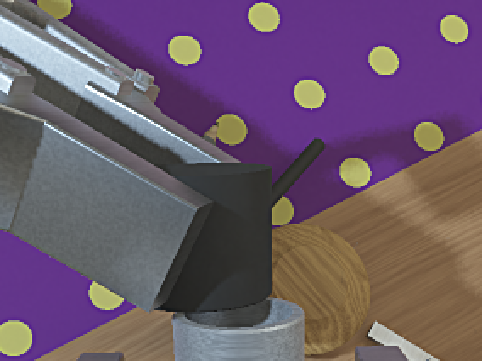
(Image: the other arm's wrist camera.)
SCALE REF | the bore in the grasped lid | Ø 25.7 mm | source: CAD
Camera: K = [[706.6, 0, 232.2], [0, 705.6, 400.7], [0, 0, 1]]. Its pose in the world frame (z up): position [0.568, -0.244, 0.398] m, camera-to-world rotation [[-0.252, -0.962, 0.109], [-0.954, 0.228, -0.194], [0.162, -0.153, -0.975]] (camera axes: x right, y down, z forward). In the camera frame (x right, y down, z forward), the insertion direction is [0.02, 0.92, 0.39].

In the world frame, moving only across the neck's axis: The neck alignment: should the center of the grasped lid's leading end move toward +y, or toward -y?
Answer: -y
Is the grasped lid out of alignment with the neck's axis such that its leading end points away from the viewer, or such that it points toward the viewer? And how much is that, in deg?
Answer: 0.0°
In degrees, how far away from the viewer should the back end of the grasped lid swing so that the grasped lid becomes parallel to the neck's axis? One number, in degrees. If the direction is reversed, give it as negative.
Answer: 0.0
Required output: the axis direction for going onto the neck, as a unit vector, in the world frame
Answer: [-0.85, 0.11, -0.52]
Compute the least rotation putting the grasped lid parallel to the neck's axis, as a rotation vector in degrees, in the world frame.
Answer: [0, 0, 0]
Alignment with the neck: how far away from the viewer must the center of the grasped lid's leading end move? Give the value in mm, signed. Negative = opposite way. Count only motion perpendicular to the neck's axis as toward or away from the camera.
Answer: -13.6
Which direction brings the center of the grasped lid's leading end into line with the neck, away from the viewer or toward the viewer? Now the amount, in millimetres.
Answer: toward, 13.6 mm
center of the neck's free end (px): (238, 311)
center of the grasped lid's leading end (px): (200, 293)
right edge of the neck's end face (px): (301, 309)
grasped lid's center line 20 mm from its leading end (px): (195, 189)
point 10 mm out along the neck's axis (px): (237, 256)
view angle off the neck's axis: 74.4°
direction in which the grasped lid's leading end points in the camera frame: [0.02, 0.92, 0.39]
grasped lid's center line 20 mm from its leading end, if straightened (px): (195, 189)
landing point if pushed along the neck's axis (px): (200, 294)
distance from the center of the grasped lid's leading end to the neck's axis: 15.3 mm
